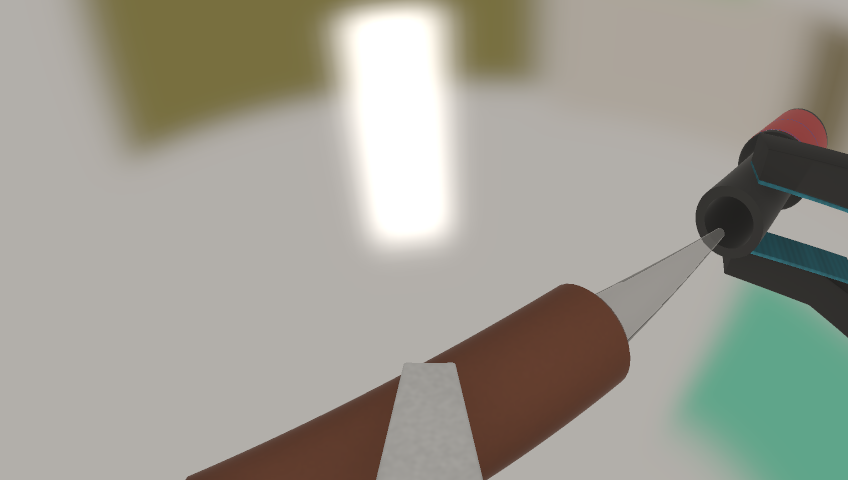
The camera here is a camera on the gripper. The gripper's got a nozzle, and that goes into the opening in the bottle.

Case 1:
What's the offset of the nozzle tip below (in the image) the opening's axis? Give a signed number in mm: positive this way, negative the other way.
0

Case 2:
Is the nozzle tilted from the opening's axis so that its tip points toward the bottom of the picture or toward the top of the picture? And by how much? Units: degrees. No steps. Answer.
up, 6°

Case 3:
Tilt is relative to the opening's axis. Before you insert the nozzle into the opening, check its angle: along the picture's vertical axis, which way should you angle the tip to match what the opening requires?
Down

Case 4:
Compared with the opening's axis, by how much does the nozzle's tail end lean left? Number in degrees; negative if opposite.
7

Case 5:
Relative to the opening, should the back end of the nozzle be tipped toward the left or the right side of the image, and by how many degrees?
Toward the right side, 7 degrees
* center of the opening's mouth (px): [728, 222]
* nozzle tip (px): [720, 232]
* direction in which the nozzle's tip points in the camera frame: [0.85, -0.38, 0.37]
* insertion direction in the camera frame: [0.78, -0.35, 0.52]
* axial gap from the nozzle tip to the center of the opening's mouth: 6 mm
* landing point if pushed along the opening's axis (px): [728, 224]
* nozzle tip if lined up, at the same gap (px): [720, 231]
